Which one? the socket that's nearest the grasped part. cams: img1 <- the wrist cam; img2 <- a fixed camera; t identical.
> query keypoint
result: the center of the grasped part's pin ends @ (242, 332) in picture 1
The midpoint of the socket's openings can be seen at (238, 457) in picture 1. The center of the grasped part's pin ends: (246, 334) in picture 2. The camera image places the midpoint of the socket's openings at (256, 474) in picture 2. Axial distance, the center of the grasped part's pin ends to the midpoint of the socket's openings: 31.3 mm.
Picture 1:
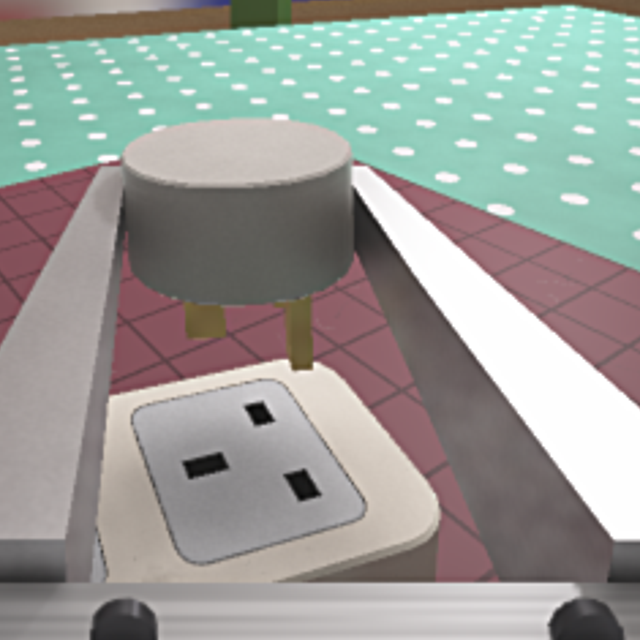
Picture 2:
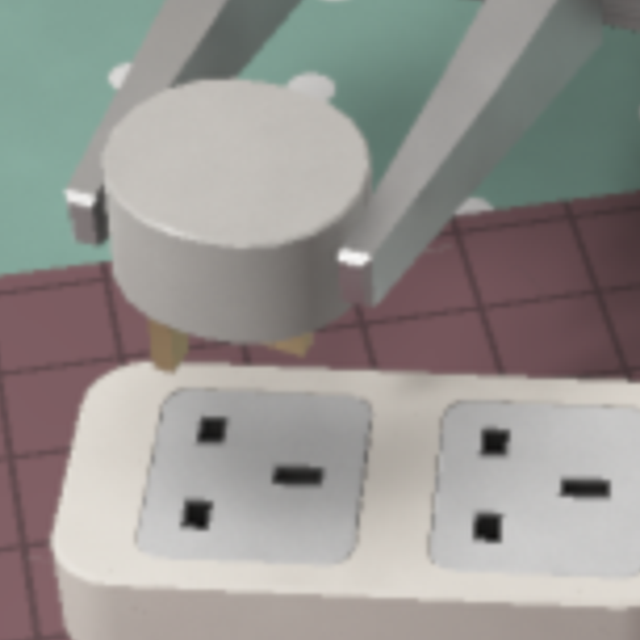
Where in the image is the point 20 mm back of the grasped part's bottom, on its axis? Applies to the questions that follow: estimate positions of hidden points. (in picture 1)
(238, 239)
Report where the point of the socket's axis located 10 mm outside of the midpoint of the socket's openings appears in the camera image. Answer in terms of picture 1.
(238, 416)
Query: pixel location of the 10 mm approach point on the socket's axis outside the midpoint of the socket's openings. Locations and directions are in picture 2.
(253, 433)
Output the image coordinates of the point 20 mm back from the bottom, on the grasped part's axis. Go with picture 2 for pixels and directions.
(241, 247)
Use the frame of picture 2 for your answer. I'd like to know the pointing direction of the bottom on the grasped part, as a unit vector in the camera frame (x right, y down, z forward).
[-0.04, 0.64, 0.77]
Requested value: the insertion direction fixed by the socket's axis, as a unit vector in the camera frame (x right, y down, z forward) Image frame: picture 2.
[-0.01, 0.67, 0.74]
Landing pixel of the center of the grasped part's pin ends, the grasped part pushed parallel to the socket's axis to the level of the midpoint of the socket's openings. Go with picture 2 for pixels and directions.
(257, 465)
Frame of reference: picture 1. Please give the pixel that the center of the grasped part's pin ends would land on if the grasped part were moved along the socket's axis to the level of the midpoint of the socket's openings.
(243, 464)
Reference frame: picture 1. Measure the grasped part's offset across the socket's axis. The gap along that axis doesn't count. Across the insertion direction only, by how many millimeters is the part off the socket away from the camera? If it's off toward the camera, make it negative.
-2.0 mm
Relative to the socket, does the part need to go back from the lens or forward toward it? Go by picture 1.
Back from the lens, 2.0 mm.
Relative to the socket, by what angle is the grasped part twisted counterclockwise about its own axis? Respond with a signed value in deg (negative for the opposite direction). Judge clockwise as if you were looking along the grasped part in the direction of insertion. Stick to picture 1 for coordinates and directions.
-16
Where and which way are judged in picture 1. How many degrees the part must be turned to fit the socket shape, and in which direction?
16° counterclockwise
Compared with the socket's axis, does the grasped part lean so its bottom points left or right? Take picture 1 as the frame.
right
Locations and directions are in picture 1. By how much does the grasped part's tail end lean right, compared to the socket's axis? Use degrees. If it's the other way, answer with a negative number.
-2
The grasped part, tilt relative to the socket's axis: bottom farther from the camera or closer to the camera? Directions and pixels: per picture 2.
farther
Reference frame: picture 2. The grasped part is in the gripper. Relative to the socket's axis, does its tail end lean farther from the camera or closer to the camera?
closer
